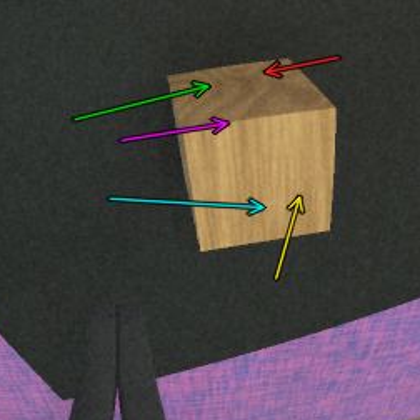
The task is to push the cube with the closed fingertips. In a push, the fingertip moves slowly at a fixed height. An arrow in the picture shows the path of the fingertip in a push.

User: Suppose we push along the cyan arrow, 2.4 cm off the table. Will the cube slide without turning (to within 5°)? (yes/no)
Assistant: no
